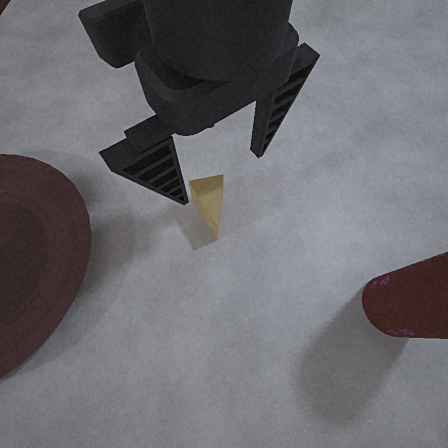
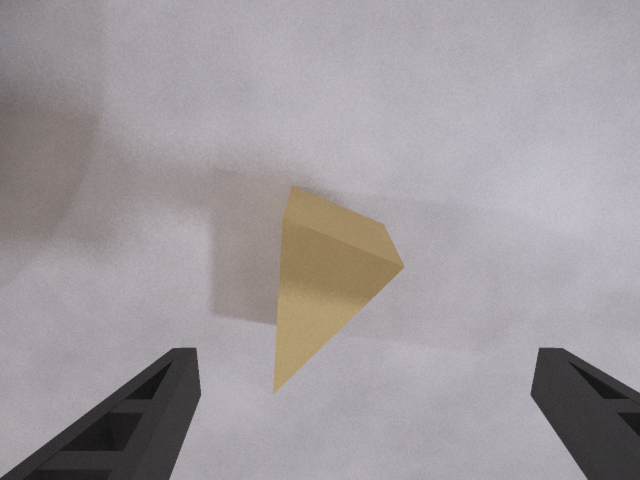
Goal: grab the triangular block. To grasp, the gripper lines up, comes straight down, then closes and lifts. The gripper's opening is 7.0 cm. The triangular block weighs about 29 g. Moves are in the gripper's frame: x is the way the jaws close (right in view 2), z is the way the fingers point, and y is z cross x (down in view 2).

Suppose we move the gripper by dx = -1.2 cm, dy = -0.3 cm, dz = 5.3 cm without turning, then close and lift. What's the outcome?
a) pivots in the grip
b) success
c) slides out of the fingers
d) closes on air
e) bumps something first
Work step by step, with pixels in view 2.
Open fingertips: (202, 262) and (421, 263)
Their height above the table: 1.1 cm
Way in: clear.
The fingers overlap it by 2.7 cm from their tips.
Width at the pads: 2.6 cm
Once gripped, the pads press on it about 20° from head-on.
Weight: about 29 g
Center of mass: (318, 269), 0.3 cm horizontally from the middle of where it's gripped
The pads can hold that.
Answer: b
